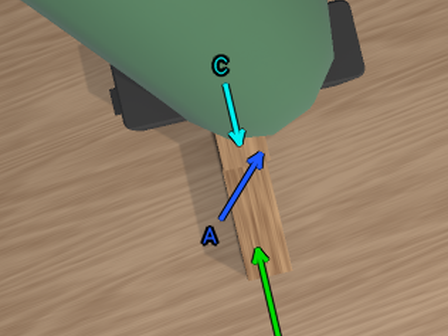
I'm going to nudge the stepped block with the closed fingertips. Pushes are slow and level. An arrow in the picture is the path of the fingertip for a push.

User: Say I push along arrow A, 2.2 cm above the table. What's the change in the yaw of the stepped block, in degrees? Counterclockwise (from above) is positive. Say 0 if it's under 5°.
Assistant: 0

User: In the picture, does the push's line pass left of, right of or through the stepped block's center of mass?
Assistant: Through it

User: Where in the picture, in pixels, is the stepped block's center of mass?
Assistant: [247, 175]
